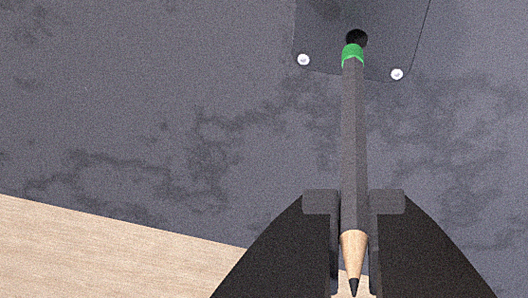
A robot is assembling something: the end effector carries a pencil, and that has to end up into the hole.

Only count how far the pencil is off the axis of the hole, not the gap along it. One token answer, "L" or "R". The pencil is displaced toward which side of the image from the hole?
L

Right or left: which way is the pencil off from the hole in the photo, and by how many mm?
Left, 1.6 mm

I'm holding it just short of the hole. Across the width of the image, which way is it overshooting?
To the left.

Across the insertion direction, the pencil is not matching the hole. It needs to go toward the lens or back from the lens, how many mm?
Back from the lens, 2.1 mm.

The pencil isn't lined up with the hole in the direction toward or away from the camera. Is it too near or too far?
Too near
